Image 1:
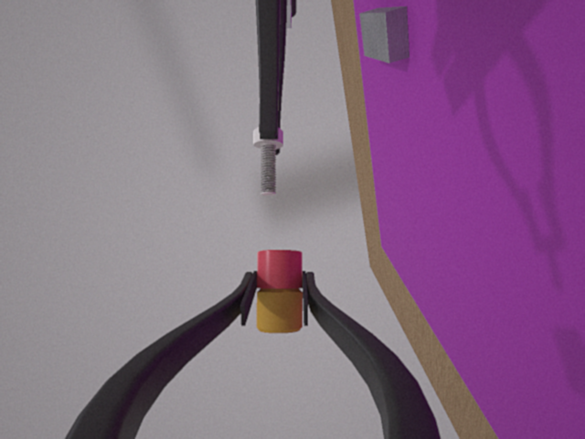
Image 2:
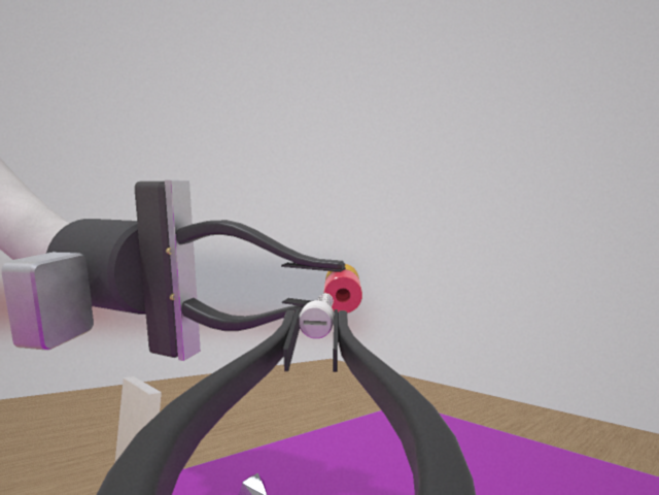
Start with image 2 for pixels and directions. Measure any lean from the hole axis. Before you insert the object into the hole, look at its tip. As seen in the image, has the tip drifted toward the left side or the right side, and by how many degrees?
The right side, 6 degrees

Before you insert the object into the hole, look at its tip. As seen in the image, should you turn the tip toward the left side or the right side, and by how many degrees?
The left side, 6 degrees

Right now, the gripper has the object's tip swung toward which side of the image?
Right

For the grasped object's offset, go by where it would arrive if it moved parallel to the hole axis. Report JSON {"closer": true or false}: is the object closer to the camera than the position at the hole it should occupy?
{"closer": true}

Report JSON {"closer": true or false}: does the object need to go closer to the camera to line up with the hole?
{"closer": false}

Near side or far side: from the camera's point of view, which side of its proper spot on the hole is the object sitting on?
Near side

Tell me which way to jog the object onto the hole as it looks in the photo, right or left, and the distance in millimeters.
Right, 9.5 millimeters
